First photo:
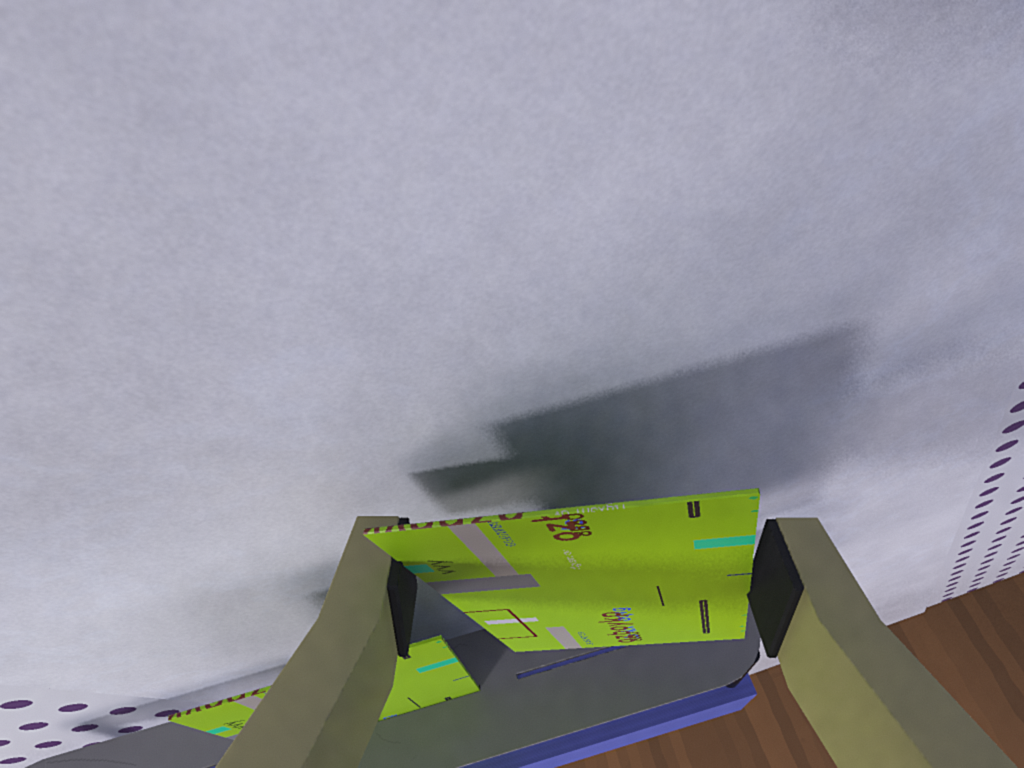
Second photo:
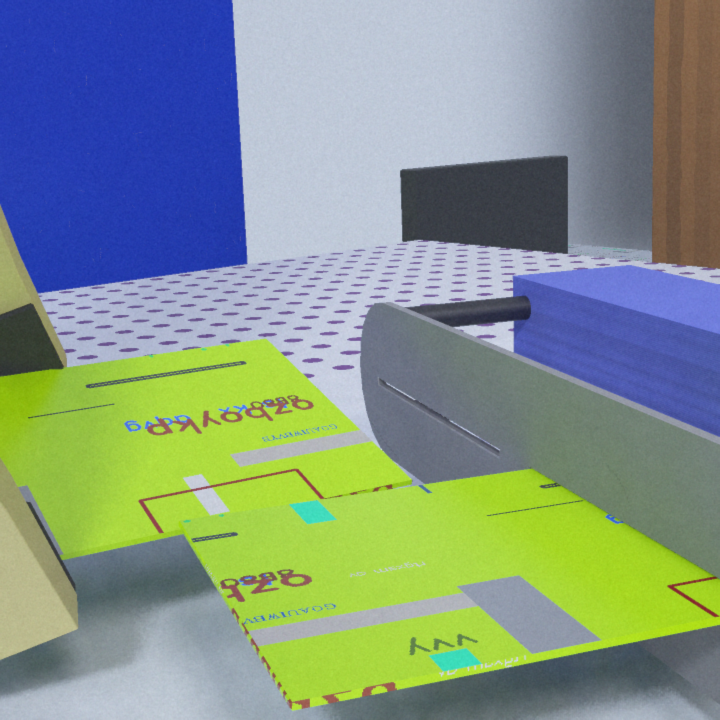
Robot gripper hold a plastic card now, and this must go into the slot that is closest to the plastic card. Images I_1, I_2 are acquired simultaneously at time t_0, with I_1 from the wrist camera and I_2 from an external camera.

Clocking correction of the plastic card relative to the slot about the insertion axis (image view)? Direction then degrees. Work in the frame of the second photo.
CCW 15 deg

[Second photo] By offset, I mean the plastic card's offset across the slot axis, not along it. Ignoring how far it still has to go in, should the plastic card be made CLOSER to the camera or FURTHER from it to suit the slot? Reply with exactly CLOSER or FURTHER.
FURTHER

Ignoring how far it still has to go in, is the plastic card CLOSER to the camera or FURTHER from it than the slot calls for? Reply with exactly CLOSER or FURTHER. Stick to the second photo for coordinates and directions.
CLOSER

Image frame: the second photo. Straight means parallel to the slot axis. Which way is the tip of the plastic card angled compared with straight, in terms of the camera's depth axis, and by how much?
Away from the camera, 9°

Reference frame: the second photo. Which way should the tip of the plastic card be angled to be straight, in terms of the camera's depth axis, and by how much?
Toward the camera, 9°

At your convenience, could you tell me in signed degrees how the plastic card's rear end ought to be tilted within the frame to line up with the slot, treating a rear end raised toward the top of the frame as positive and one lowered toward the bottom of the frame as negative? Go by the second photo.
+3°

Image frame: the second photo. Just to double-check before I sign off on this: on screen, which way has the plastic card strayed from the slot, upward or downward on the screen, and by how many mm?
Upward, 4 mm
